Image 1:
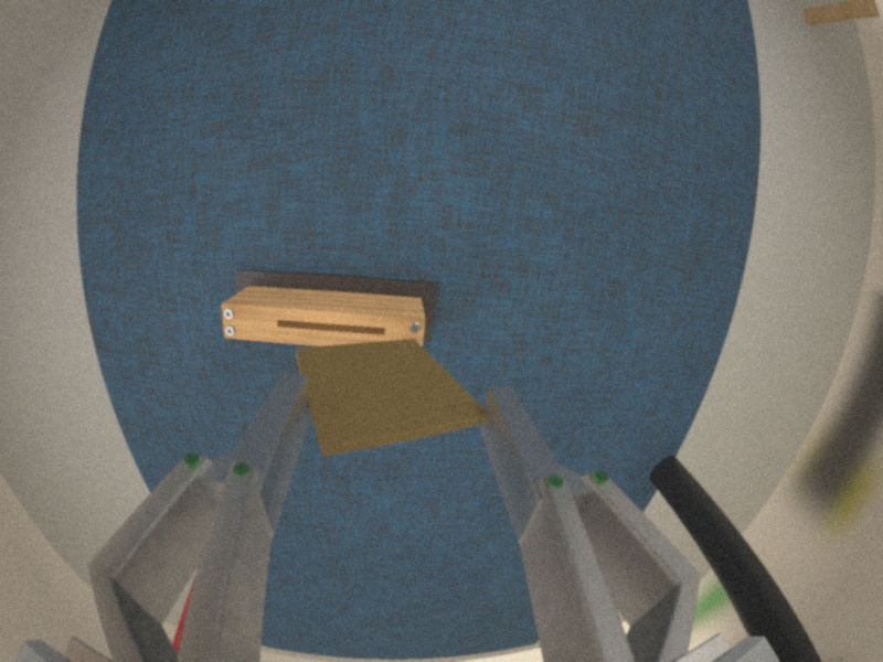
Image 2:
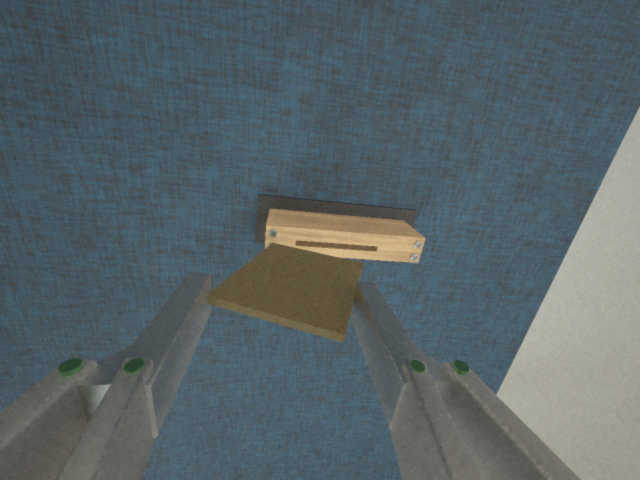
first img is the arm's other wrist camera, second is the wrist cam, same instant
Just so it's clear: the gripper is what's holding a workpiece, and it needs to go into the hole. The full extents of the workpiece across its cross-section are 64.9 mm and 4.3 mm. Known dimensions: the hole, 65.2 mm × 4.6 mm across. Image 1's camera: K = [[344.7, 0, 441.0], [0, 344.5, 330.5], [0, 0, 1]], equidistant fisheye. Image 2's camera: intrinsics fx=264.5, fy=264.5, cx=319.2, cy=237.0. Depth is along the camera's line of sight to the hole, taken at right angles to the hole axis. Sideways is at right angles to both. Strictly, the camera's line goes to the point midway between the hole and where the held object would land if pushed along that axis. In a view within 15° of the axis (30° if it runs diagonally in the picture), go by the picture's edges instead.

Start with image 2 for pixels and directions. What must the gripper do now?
Tilt the workpiece's tail end 19 deg right and 10 deg away from the camera, pivoting on its leading end. Shift the workpiece 16.7 mm right and 8.8 mm away from the camera. Then slide it straight in.
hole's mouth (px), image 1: (329, 327)
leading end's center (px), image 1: (357, 346)
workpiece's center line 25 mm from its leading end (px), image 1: (371, 369)
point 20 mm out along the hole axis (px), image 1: (322, 340)
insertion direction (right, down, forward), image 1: [-0.12, -0.36, 0.93]
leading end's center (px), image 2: (316, 255)
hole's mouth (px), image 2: (337, 246)
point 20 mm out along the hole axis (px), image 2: (342, 257)
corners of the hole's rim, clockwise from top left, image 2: (295, 240), (377, 246), (376, 251), (295, 245)
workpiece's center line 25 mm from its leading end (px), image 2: (305, 270)
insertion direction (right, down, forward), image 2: [-0.11, -0.38, 0.92]
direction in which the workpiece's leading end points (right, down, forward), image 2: [0.25, -0.31, 0.92]
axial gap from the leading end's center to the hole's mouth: 21.3 mm
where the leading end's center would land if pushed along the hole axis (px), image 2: (313, 242)
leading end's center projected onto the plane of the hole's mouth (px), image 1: (361, 331)
